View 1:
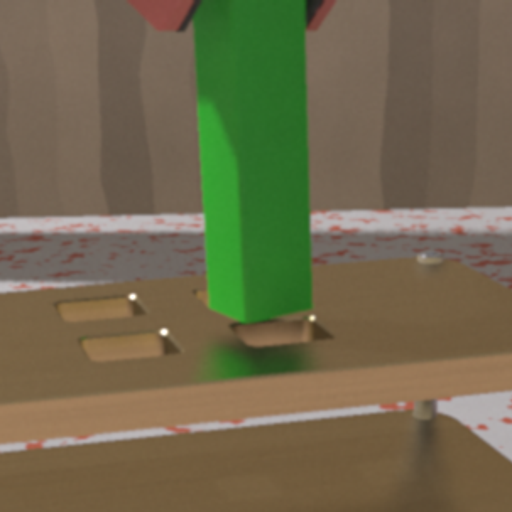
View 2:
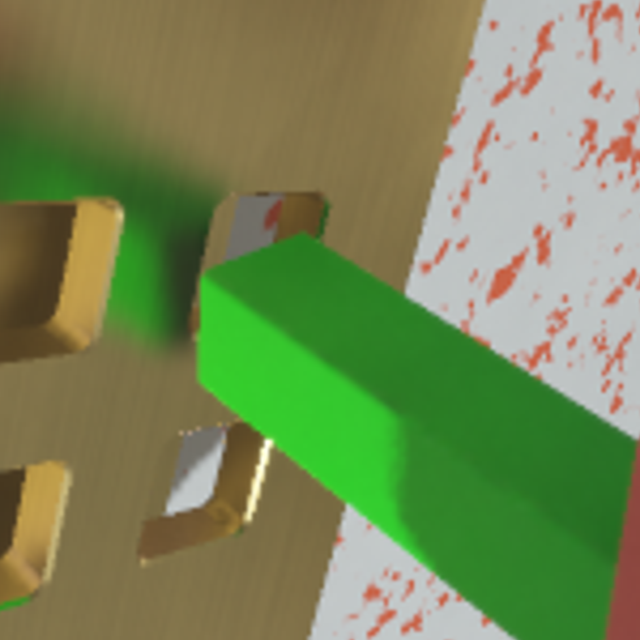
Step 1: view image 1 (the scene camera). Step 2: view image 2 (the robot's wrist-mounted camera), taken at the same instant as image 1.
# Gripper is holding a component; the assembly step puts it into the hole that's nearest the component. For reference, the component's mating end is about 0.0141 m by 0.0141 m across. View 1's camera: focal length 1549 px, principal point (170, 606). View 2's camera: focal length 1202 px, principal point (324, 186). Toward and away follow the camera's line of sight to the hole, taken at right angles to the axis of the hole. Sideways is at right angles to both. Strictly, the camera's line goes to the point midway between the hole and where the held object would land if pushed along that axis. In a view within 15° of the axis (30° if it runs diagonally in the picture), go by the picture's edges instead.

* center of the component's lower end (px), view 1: (260, 307)
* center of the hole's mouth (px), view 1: (282, 330)
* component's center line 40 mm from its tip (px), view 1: (250, 71)
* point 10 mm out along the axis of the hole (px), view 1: (282, 274)
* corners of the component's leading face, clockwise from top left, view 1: (206, 307), (274, 292), (315, 308), (246, 323)
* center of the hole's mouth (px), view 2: (261, 265)
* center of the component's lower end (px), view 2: (254, 308)
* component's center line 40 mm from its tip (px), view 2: (561, 527)
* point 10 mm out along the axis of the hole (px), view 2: (323, 304)
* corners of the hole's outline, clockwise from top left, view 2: (220, 198), (330, 194), (297, 324), (188, 339)
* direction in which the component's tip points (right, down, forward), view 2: [-0.67, -0.39, 0.64]
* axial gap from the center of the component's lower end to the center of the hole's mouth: 3.6 mm
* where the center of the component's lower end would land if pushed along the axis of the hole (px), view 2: (232, 294)
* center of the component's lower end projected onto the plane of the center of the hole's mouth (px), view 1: (260, 327)
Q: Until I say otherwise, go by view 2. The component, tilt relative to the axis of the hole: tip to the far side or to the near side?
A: near side
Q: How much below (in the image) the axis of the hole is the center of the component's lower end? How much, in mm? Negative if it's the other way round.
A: 4.2
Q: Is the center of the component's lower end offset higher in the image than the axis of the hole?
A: no
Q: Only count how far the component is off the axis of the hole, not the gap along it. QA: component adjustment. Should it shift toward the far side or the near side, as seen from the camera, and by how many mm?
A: Far side, 1.3 mm
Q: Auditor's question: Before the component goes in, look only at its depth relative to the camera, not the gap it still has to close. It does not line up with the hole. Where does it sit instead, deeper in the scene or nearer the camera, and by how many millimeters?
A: Nearer the camera, 1.3 mm
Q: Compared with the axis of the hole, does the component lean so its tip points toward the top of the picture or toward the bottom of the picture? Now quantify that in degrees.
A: up, 2°
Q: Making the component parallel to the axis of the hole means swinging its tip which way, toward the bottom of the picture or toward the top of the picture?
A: down
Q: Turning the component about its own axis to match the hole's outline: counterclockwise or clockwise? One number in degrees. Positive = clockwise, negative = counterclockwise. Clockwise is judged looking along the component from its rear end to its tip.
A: 15
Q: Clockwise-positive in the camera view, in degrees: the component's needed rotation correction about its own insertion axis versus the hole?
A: 15°
